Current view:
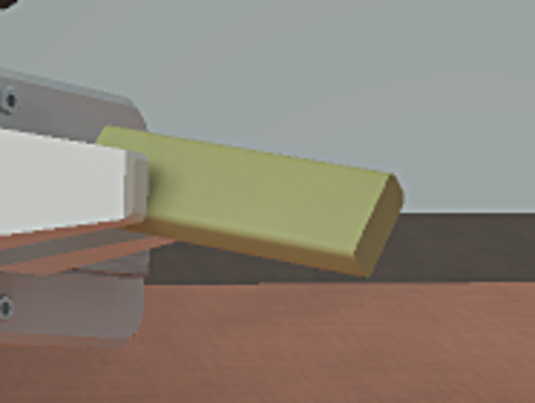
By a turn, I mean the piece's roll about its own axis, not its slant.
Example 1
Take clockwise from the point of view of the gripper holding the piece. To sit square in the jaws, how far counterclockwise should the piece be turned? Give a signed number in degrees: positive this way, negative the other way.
-30.5

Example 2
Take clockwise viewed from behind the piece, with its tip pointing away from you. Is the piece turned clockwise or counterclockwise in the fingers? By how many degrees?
Counterclockwise, 30.5°

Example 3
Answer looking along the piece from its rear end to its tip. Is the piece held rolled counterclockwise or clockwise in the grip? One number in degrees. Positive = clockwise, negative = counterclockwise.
-30.5
